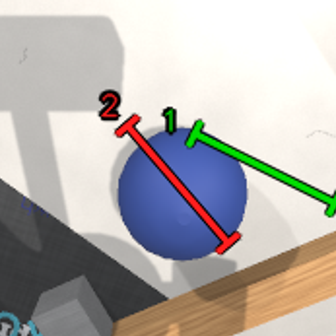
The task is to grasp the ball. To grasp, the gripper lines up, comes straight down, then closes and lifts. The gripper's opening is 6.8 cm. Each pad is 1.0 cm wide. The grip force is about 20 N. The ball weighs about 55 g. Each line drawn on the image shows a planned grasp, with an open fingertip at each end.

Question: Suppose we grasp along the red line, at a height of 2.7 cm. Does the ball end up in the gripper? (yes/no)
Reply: yes
